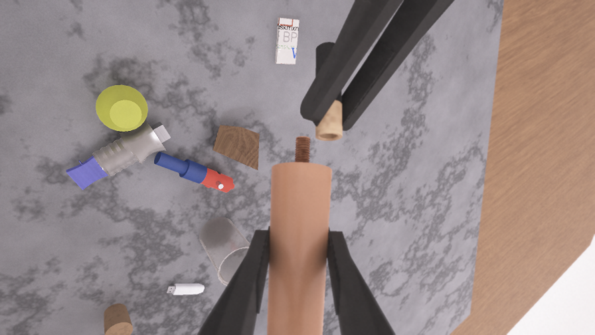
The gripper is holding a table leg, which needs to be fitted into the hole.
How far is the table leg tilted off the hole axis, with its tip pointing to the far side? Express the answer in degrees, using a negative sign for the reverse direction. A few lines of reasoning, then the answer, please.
If it were straight, the table leg would be seen about 72° from end-on
It's seen about 72° from end-on
Its rear end leans 72 - 72 = 0°
Answer: 0
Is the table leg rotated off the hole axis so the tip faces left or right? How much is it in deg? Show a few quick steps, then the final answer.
Tip at (303, 138)
50 mm back along its center line: (297, 268)
If it were straight, that would be at (301, 268)
The difference has a component of 3.9 px left
At about 2.73 px/mm, that's 3.9 / 2.73 = 1.4 mm
Its rear end leans asin(1.4 / 50) = 2° that way, so its tip points right
Answer: Right, 2°
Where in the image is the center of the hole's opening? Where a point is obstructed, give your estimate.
(328, 136)
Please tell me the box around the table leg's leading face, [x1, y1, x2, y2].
[295, 136, 310, 140]
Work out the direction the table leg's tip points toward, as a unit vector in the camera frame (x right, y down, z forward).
[0.05, -0.97, 0.23]
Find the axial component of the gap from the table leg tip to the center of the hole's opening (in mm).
1.3 mm
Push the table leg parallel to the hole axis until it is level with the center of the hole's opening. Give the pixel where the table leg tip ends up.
(303, 135)
